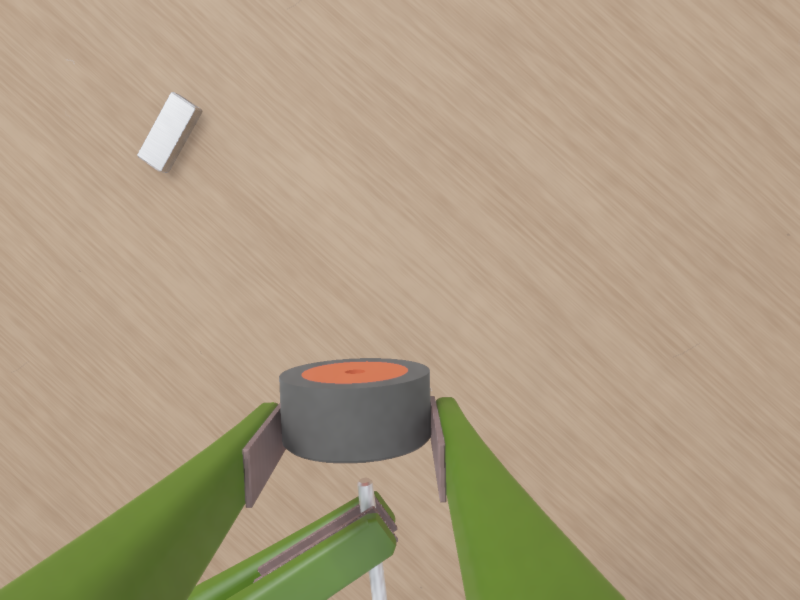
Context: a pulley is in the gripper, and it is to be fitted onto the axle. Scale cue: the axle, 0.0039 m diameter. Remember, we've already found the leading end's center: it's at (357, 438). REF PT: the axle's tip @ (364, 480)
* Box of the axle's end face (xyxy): [359, 477, 369, 483]
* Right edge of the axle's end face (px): (369, 479)
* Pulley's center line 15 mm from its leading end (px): (355, 375)
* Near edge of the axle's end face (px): (364, 483)
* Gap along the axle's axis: 13 mm
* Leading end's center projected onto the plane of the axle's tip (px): (364, 491)
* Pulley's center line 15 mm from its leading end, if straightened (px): (349, 377)
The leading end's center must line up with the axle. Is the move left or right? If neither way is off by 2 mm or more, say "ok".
ok
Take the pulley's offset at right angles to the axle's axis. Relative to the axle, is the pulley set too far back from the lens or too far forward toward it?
Too far forward toward the lens, 6 mm.
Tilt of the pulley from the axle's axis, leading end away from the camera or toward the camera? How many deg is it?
Toward, 6 deg
